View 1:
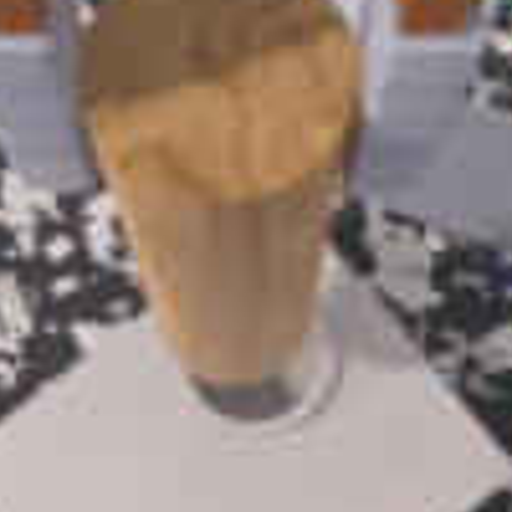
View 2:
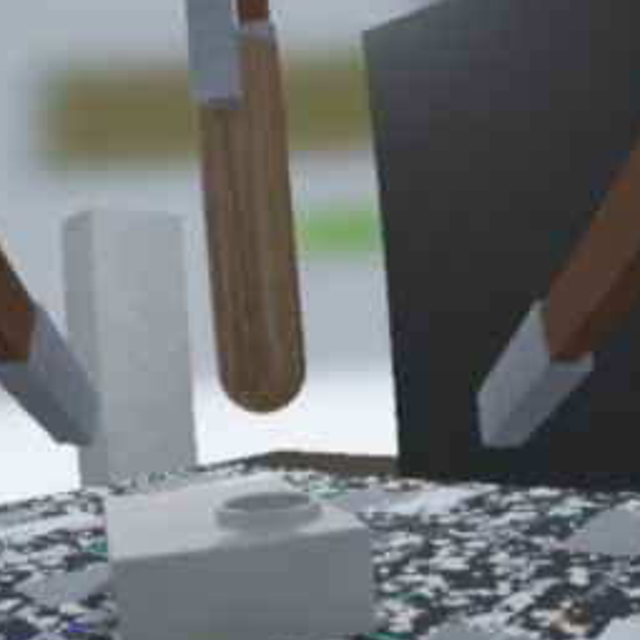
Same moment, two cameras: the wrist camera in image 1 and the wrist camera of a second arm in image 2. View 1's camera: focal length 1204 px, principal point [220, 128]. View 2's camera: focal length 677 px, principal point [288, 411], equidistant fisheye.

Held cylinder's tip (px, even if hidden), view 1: [233, 322]
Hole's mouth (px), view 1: [253, 353]
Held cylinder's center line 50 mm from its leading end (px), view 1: [229, 254]
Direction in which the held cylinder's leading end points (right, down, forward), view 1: [0.02, 0.36, 0.93]
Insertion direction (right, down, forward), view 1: [0.09, 0.36, 0.93]
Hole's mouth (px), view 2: [267, 500]
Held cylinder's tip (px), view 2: [265, 413]
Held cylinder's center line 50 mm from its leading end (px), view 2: [252, 258]
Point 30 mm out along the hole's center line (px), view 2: [260, 408]
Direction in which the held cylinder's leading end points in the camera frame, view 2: [0.09, 0.99, 0.14]
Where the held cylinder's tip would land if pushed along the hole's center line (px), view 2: [272, 499]
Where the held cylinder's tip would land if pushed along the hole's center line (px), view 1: [243, 349]

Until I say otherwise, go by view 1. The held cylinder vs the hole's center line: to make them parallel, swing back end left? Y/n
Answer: Yes

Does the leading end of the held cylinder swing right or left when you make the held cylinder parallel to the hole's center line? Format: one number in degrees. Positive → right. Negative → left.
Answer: 3.5

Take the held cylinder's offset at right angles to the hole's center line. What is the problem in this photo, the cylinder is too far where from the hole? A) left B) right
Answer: A

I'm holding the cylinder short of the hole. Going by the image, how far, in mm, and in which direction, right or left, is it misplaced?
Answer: 2.1 mm, left

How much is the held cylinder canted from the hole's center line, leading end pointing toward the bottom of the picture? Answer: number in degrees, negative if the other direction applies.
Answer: 0.3

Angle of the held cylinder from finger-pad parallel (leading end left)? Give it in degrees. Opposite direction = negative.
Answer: -1.4

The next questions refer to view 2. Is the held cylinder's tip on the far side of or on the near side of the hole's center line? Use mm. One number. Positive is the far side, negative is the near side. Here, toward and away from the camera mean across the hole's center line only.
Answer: 1.7

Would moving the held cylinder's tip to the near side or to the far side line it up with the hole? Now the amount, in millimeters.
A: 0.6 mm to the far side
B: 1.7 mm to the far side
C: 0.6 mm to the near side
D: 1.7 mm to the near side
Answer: D
